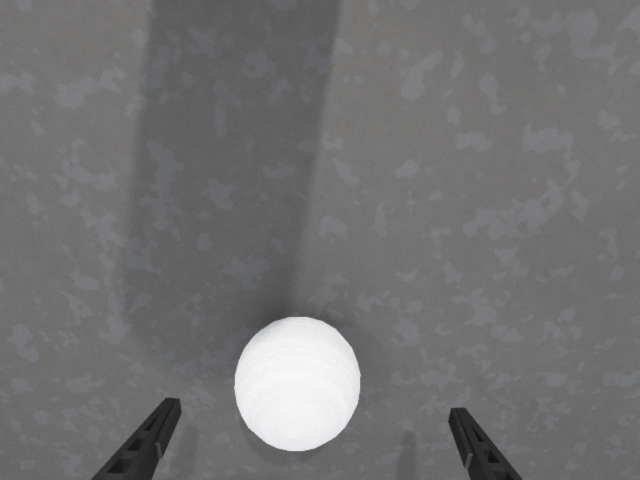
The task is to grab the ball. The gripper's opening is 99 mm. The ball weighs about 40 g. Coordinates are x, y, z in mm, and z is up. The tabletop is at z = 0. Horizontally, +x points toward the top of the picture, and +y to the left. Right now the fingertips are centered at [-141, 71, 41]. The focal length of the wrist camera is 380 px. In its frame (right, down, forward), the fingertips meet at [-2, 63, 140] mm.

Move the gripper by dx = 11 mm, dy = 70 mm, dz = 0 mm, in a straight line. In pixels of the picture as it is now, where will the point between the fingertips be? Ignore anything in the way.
[121, 385]

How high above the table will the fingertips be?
41 mm

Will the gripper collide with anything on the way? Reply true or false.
true
